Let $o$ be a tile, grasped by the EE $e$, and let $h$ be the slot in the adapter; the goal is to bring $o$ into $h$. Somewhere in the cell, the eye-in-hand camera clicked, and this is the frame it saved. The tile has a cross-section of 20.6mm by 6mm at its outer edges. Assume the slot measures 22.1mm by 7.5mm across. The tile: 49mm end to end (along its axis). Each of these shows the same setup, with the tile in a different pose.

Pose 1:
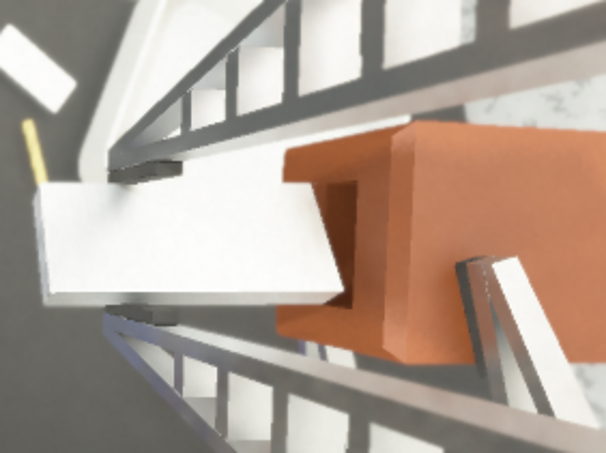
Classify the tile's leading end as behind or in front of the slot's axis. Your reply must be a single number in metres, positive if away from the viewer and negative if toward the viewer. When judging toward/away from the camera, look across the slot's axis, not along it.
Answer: 0.0000

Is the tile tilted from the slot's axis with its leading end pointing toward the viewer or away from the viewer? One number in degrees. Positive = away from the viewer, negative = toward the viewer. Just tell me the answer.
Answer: -5

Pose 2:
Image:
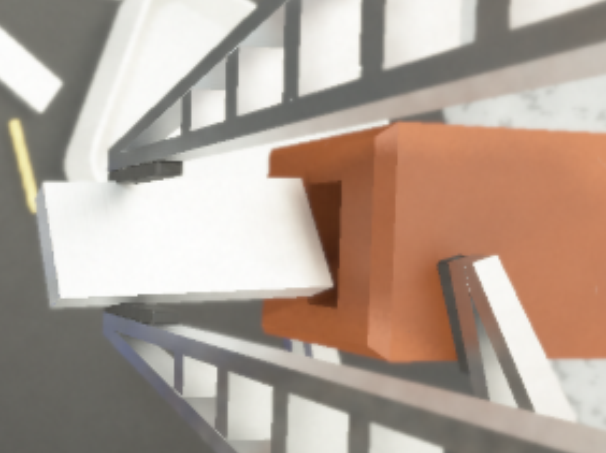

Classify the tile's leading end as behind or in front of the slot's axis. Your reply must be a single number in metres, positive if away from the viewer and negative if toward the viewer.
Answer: 0.0021

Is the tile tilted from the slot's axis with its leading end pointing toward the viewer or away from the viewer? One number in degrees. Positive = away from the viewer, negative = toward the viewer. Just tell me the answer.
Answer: 0
